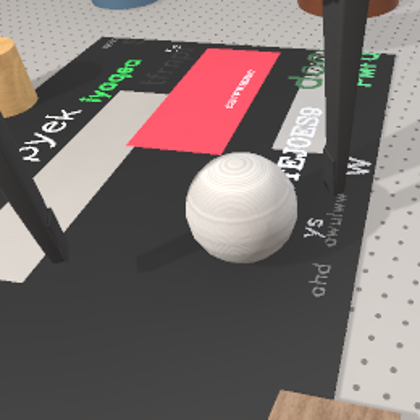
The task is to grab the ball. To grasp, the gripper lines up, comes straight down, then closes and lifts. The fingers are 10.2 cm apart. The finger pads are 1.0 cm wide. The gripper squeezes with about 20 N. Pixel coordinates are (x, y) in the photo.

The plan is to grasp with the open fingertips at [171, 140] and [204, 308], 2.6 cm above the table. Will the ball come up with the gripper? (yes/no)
no
